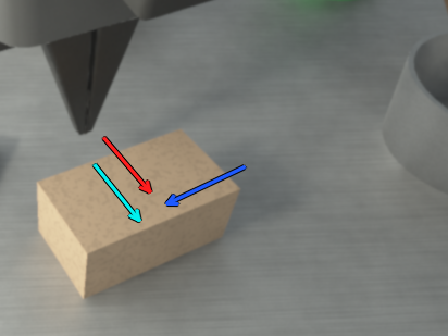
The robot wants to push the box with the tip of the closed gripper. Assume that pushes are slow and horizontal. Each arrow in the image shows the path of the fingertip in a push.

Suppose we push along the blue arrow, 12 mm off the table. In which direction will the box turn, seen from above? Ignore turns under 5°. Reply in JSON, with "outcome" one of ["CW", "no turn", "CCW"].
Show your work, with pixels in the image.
The push goes from (244, 167) to (167, 203).
In the image, it goes mostly left.
The center of mass is at (134, 210). Projected to the push's height, it's at (132, 220).
The push's line passes through the center of mass.
Pushing left, through the center of mass, slides it with almost no turn.
Answer: {"outcome": "no turn"}
